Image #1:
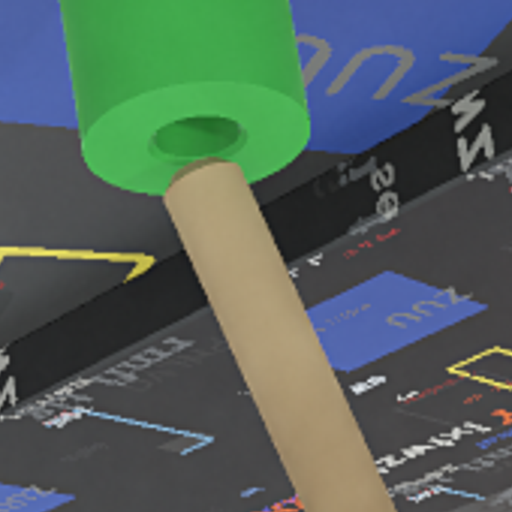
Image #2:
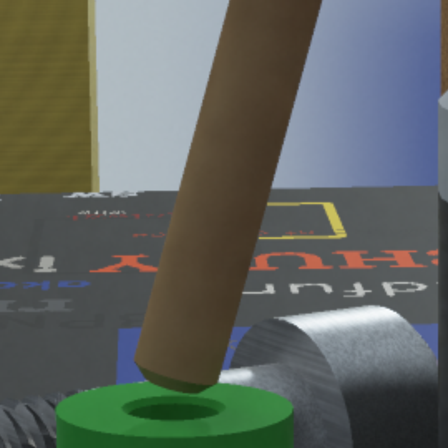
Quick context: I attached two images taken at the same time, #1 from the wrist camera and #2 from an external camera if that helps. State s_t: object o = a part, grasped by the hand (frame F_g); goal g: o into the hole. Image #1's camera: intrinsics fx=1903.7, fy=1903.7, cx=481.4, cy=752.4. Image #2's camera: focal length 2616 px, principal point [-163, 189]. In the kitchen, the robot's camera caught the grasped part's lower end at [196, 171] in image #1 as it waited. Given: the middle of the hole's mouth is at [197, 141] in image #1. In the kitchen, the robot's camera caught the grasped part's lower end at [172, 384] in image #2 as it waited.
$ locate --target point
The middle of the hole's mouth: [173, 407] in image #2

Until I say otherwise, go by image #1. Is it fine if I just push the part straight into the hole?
Not yet. Swing the part's back end 15° left and 6° closer to the camera, pivoting on its leading end. Move the part 1 mm closer to the camera. Then push it straight in.
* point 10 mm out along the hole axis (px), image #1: [217, 258]
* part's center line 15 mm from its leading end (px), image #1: [273, 341]
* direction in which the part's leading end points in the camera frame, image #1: [-0.41, -0.91, 0.03]
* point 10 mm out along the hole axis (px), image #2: [171, 280]
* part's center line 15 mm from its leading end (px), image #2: [222, 196]
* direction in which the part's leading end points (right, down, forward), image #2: [-0.24, 0.96, 0.16]
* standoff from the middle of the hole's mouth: 2 mm
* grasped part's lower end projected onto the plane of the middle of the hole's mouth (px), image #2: [172, 410]
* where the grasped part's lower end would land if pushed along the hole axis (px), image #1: [192, 147]
